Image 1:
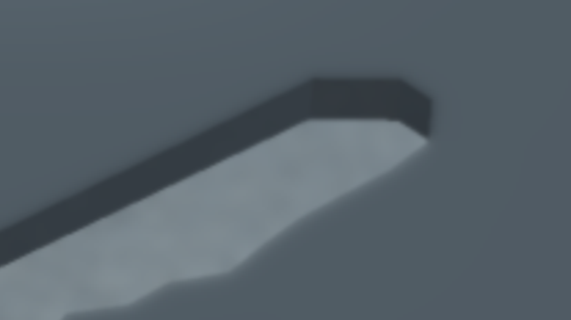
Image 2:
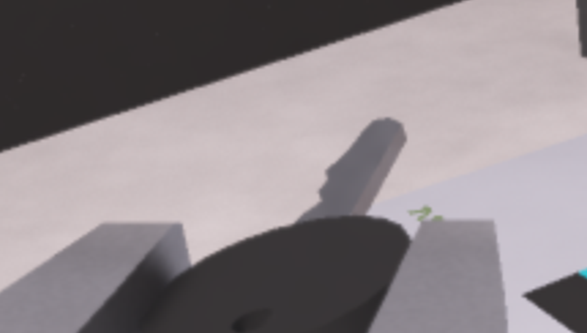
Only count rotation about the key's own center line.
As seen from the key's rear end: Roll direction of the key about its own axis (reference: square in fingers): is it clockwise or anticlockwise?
anticlockwise
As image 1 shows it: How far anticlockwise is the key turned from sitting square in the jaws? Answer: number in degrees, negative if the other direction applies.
-10
